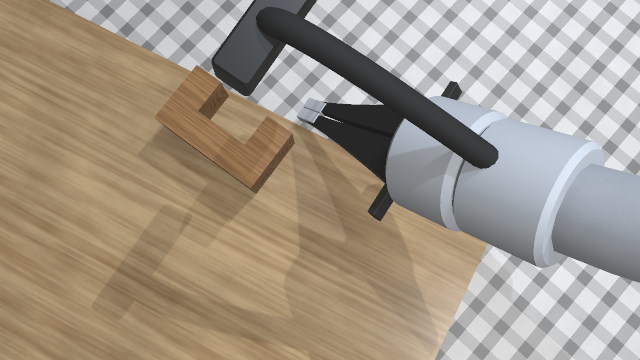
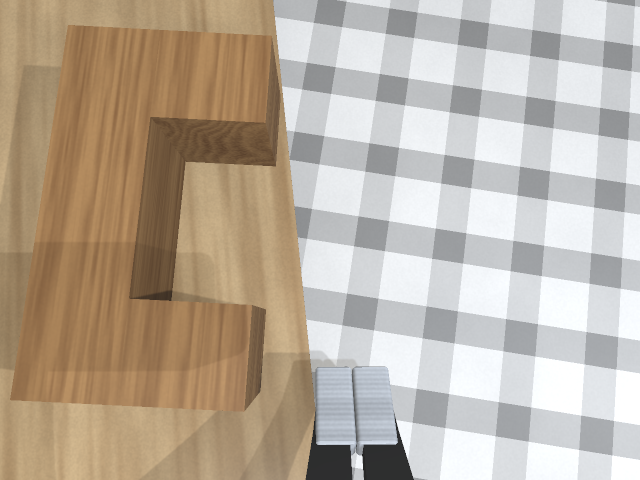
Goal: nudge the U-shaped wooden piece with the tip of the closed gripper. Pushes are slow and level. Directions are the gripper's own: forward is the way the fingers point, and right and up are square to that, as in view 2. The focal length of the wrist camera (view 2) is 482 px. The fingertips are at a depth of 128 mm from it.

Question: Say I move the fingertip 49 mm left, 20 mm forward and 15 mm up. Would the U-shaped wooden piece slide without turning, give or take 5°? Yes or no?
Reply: No

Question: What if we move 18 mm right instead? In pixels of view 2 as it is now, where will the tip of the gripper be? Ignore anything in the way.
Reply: (417, 372)

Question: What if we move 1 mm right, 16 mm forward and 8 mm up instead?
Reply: (351, 306)

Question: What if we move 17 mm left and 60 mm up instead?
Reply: (276, 190)

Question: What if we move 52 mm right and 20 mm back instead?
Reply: (574, 447)

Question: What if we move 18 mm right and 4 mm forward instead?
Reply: (414, 359)
